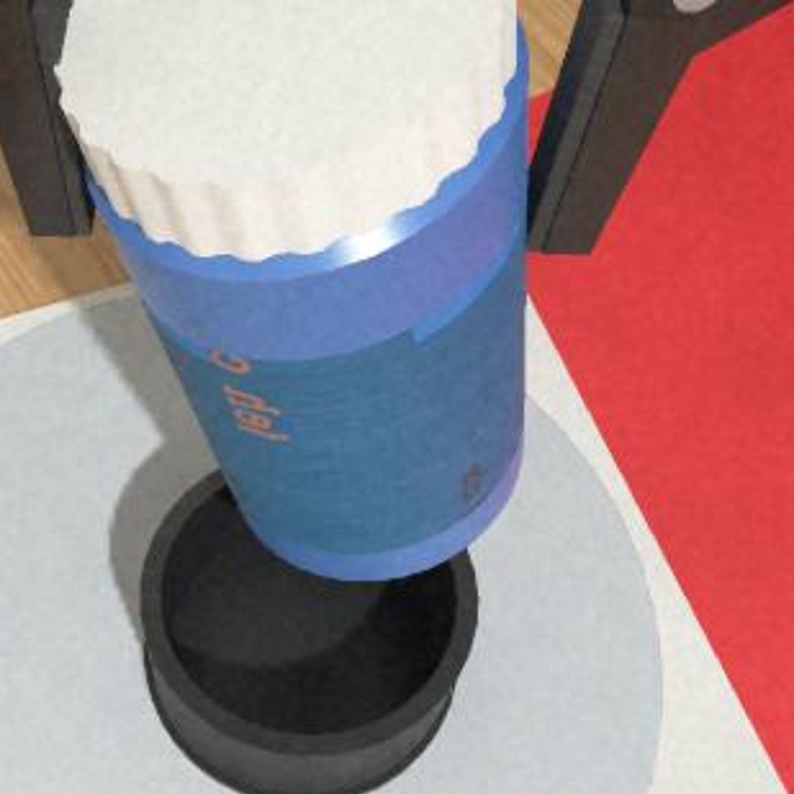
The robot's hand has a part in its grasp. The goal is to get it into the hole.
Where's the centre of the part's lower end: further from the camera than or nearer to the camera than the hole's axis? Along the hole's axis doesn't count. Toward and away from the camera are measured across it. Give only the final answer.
further

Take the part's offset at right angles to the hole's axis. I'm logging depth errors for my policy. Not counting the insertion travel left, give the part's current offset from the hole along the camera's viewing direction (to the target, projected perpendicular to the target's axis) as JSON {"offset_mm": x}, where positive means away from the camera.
{"offset_mm": 18.1}

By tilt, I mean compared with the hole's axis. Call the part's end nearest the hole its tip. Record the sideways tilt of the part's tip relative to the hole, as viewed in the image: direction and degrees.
Right, 12°

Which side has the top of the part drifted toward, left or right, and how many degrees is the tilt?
Left, 12°

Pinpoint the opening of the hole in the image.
(306, 592)

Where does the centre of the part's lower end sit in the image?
(373, 454)

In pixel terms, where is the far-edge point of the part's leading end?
(391, 342)

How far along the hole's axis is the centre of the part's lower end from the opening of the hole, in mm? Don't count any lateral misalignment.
31.1 mm

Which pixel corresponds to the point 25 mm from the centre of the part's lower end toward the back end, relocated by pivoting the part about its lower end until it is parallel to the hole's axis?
(388, 382)

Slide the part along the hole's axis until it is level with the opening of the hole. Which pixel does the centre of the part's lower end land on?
(358, 525)
